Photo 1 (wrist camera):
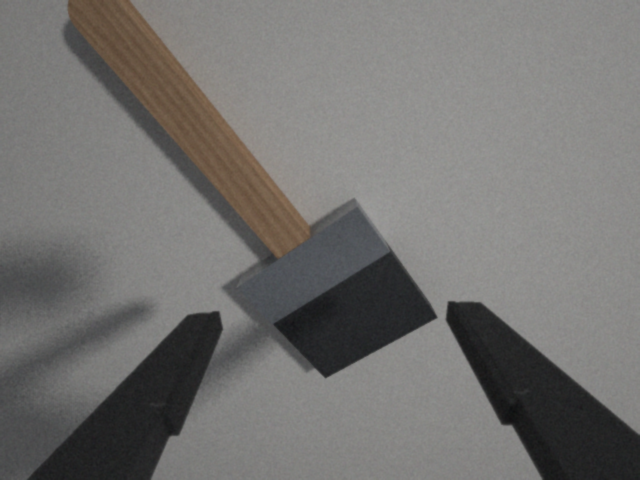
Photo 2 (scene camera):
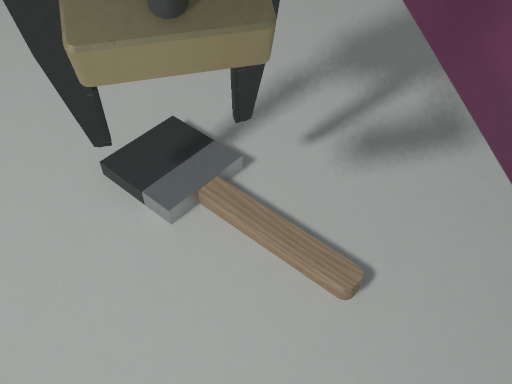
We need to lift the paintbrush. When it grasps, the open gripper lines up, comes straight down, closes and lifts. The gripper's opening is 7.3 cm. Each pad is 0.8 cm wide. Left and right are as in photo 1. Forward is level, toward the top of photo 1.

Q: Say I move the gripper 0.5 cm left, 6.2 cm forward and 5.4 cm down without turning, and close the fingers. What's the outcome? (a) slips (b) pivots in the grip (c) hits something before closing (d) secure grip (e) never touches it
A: c

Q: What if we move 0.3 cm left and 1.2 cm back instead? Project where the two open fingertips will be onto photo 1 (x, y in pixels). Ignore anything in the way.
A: [216, 348] and [431, 340]

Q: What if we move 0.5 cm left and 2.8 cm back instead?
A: [216, 382] and [419, 374]
